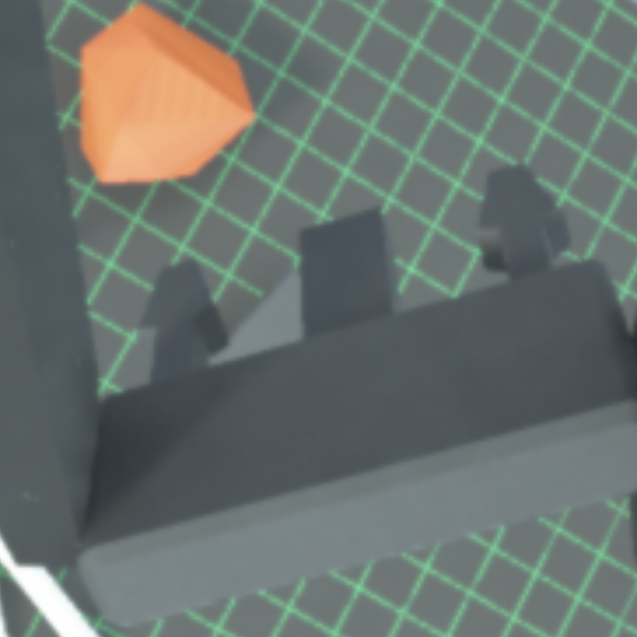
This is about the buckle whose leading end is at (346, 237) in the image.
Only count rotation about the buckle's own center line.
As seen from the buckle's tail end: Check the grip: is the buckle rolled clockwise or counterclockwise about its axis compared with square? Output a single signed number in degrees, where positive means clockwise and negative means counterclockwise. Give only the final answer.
-18

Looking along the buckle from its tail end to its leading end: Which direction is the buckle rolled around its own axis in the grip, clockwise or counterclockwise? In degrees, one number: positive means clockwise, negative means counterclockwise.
-18
